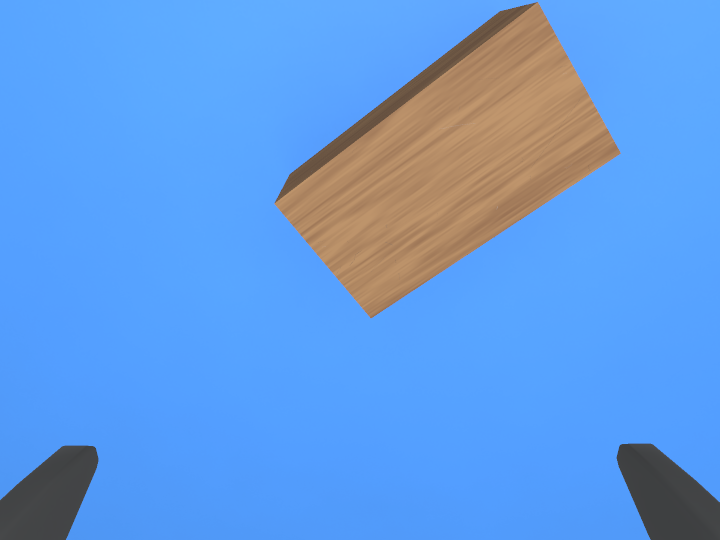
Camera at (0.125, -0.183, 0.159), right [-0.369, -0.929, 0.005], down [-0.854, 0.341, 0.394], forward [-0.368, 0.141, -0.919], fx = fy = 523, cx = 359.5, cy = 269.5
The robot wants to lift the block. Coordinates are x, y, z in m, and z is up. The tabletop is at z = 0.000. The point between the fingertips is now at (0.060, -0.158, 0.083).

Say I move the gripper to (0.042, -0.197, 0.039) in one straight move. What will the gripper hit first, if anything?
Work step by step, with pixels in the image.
Path of the gripper's tip: (358, 452) to (520, 339)
Height above the table: 0.083 m to 0.039 m
Nothing is in the way.
Answer: Nothing

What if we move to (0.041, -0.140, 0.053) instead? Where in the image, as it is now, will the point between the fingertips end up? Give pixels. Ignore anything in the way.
(323, 442)

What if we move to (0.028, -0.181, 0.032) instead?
(473, 383)

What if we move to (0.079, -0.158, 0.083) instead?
(316, 371)

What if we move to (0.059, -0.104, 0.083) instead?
(112, 536)
